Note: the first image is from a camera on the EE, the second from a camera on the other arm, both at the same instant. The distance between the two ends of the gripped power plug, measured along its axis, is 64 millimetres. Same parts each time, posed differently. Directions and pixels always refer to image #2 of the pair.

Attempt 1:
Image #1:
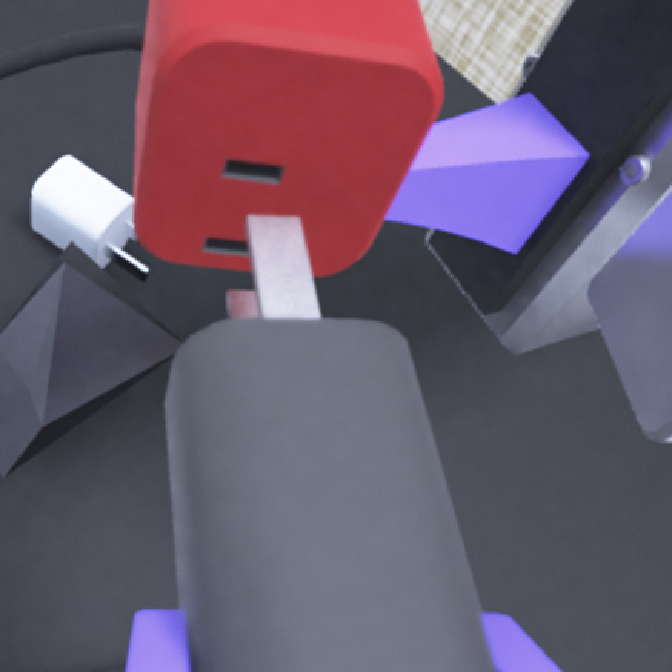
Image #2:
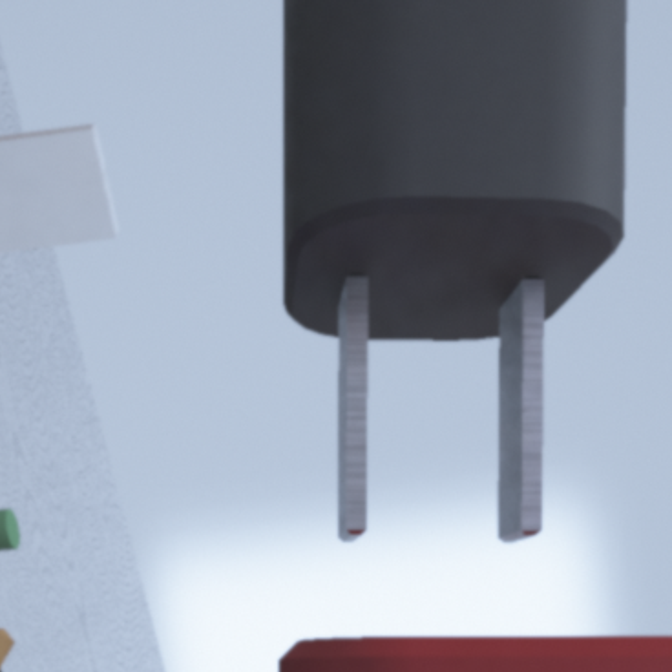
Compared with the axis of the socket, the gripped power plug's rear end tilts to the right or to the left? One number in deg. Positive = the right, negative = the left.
+1
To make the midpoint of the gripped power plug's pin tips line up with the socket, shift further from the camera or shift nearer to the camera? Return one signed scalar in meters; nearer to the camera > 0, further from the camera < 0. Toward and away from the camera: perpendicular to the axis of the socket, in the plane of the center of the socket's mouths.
-0.0020
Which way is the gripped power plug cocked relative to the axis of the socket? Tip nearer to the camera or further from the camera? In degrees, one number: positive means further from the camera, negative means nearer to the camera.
+3

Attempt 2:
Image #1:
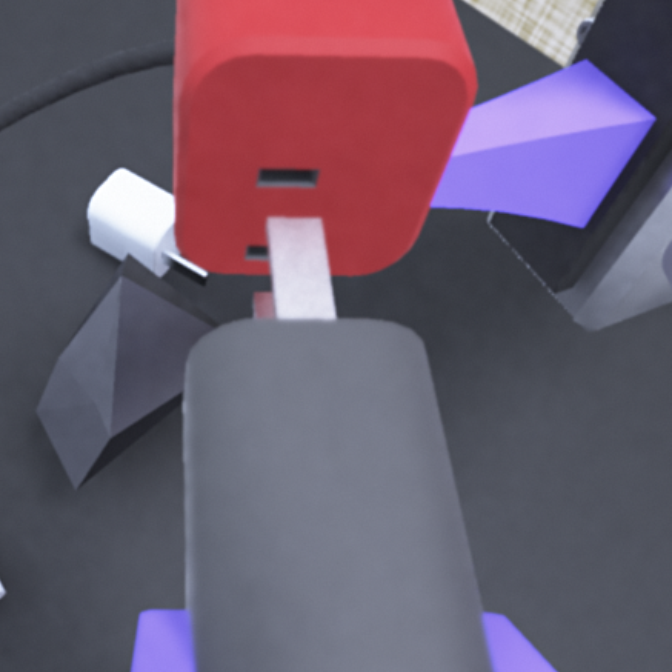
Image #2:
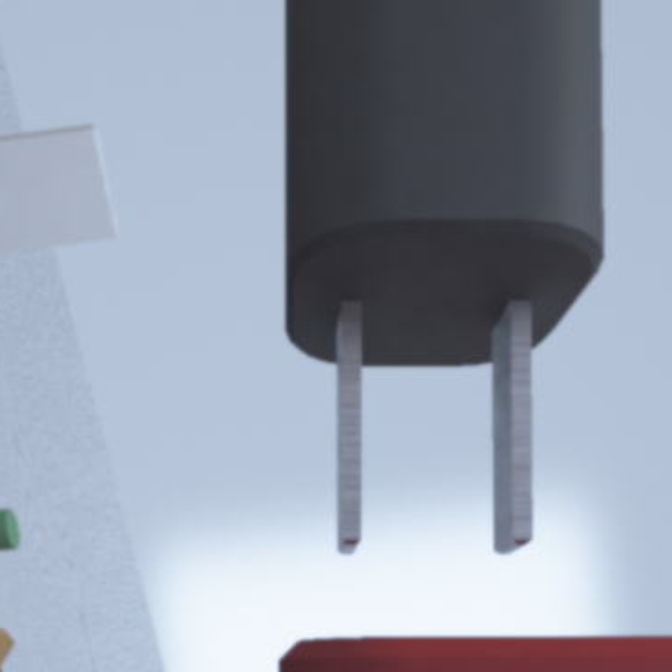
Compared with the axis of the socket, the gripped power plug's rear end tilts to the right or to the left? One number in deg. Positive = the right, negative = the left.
0
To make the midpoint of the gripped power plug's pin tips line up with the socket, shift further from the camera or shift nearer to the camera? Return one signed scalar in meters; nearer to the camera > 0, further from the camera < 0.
0.0000
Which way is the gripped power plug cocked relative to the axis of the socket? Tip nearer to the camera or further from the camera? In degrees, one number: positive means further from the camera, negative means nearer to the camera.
0
